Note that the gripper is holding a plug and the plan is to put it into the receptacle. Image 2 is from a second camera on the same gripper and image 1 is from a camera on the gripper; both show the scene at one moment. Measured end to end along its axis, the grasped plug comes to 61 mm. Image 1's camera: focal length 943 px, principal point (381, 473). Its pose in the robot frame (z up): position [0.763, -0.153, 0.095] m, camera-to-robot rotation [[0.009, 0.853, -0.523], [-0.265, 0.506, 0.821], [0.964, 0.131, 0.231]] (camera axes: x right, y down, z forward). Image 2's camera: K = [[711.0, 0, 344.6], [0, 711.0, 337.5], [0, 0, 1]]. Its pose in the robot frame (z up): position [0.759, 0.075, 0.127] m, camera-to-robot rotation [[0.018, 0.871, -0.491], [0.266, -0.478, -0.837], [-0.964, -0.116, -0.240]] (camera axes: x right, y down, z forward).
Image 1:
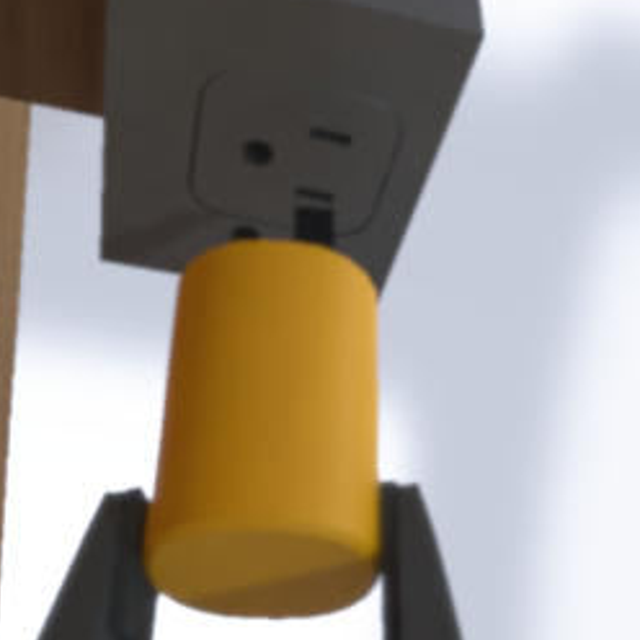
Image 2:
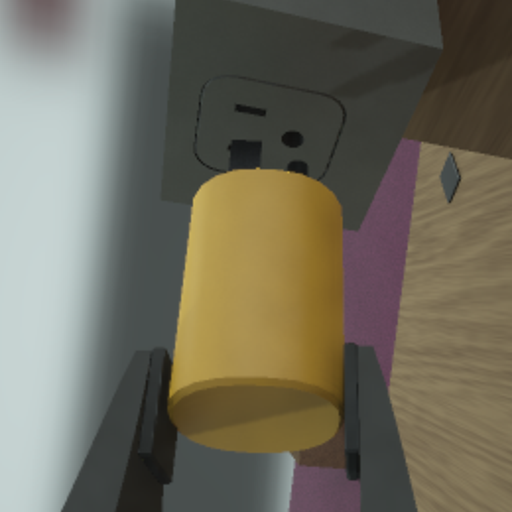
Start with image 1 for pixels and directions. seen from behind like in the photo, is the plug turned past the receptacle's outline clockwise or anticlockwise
anticlockwise

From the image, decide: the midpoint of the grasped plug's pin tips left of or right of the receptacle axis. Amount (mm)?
1 mm left

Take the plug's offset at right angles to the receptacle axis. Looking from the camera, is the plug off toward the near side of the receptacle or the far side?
Far side

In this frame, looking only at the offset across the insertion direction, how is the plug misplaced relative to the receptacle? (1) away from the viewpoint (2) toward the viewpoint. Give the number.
1

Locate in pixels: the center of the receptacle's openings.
(292, 160)

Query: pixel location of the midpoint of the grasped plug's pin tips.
(282, 235)

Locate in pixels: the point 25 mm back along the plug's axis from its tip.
(275, 357)

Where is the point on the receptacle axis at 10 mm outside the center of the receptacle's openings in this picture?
(289, 202)

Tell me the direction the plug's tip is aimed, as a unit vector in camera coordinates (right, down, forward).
[-0.01, -0.86, 0.51]

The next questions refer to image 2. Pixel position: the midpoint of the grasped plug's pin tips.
(271, 164)

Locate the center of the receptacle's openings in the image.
(268, 134)

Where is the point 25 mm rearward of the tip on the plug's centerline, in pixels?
(266, 256)

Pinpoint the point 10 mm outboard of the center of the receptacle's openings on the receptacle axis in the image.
(266, 167)

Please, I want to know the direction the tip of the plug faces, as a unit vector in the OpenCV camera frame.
[-0.01, -0.86, 0.51]

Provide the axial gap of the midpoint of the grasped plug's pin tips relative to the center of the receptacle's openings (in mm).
13

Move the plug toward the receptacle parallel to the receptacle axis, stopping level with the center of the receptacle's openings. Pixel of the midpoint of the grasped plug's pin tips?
(272, 121)

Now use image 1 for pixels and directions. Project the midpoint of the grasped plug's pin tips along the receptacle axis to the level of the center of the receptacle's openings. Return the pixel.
(285, 180)
